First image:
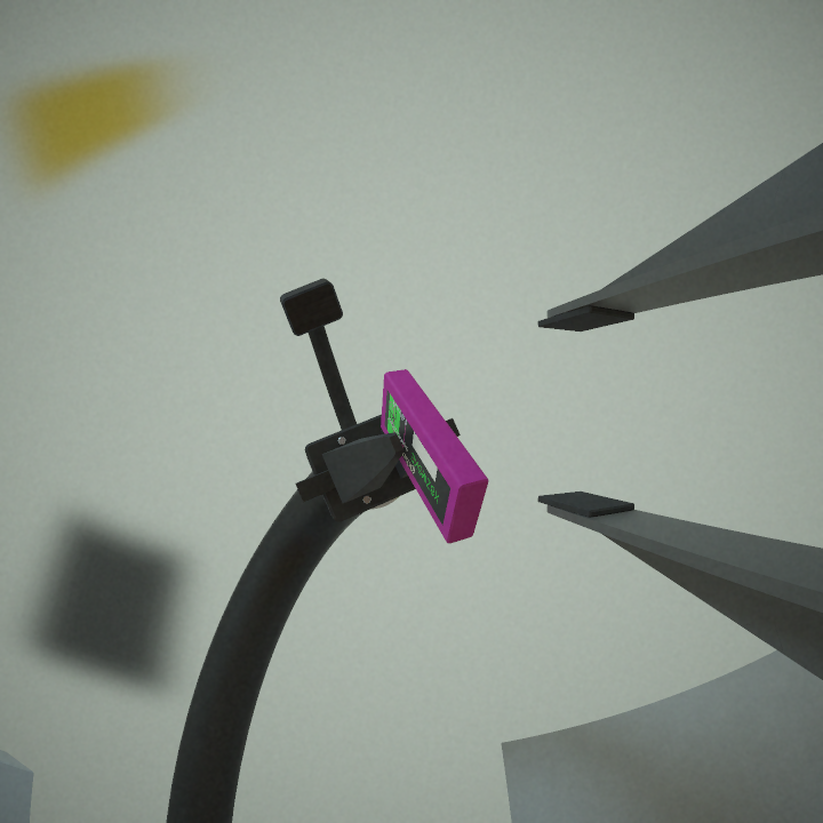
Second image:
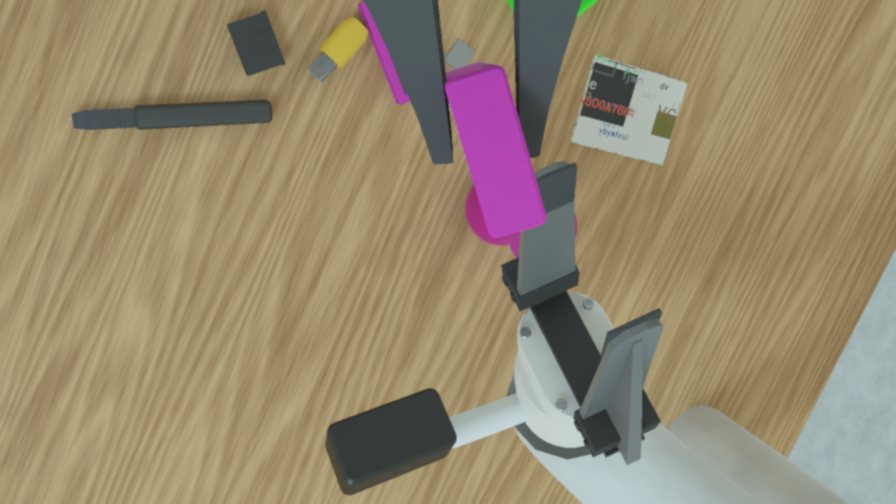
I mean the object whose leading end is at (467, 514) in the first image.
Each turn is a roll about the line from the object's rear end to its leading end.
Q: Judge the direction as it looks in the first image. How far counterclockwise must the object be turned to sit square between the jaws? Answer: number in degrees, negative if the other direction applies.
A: 13

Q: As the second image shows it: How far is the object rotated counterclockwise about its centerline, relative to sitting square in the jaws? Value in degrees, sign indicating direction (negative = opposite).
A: 13
